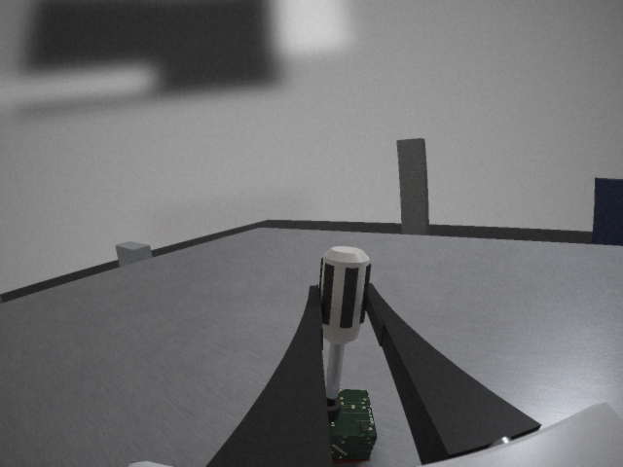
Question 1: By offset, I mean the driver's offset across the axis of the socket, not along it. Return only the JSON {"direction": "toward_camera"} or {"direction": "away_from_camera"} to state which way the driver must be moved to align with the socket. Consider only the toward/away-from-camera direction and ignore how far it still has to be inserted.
{"direction": "away_from_camera"}

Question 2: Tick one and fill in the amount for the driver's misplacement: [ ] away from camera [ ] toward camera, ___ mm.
Toward camera, 2 mm

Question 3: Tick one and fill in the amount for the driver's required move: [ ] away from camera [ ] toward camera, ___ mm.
Away from camera, 2 mm

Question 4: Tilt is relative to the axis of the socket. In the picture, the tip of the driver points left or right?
right

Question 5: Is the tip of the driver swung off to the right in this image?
Yes.

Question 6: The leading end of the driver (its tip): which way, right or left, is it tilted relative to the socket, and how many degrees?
Right, 3.0°
